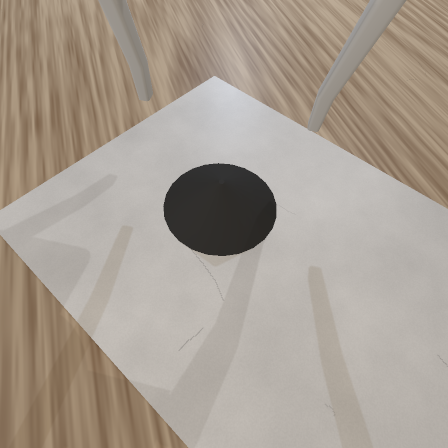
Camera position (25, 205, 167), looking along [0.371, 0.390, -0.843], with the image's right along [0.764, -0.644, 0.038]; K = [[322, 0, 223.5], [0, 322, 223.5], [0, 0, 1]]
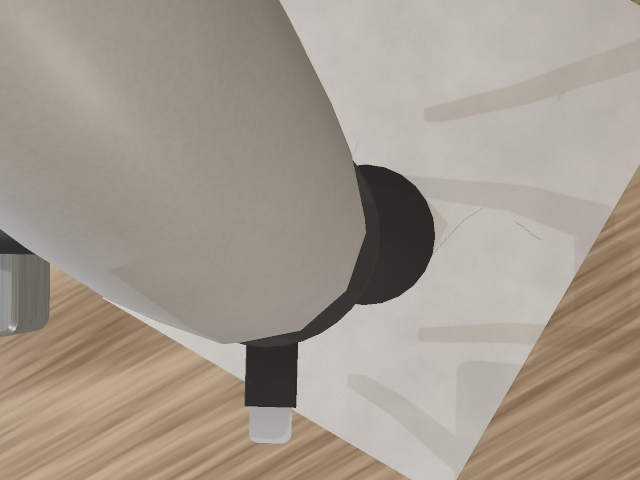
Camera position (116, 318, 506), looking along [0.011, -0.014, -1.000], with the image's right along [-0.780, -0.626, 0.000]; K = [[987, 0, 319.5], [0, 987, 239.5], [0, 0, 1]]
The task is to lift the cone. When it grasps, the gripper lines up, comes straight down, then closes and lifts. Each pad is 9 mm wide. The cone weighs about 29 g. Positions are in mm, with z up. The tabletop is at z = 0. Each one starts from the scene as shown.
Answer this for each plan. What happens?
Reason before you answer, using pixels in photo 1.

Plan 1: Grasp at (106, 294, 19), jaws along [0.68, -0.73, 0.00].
Open fingertips: (143, 175) and (303, 195)
Their height above the table: 19 mm
Way in: clear.
The fingers overlap it by 4 mm from their tips.
They meet a corner or a slope.
That's too steep for friction to hold.
Answer: It slips out of the fingers as they lift.

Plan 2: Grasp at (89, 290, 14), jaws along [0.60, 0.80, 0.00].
Open fingertips: (201, 150) and (205, 288)
Their height above the table: 14 mm
Way in: clear.
The fingers overlap it by 6 mm from their tips.
They meet a corner or a slope.
That's too steep for friction to hold.
Answer: It slips out as the fingers close.
